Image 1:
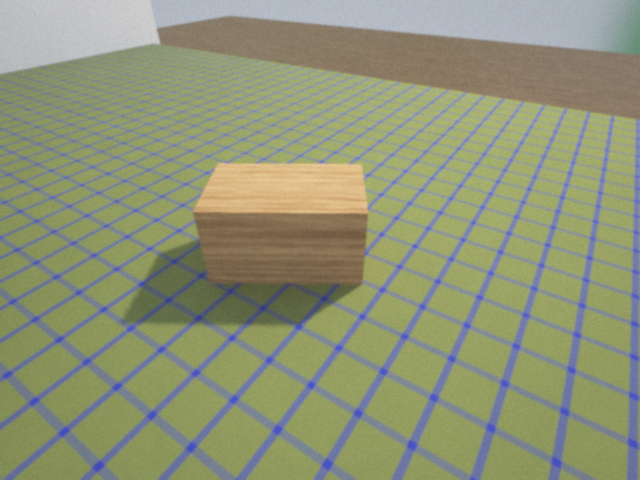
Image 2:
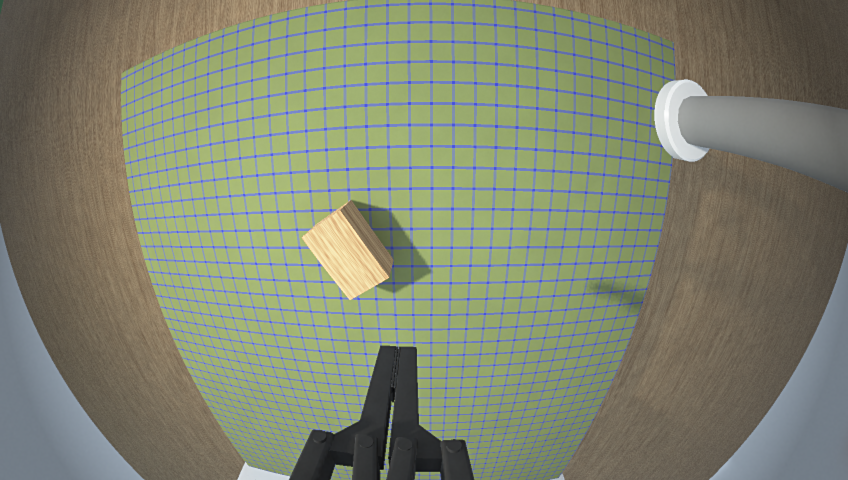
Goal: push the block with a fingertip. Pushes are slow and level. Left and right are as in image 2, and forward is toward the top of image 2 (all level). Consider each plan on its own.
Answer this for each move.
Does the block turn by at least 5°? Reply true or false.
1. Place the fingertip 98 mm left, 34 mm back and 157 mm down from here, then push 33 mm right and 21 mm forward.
false
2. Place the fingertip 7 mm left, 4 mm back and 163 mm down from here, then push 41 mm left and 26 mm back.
true
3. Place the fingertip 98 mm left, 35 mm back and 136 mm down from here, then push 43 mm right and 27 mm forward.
false
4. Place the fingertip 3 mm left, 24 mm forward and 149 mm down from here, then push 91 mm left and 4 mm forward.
true
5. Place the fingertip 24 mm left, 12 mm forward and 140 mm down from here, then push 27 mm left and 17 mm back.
false
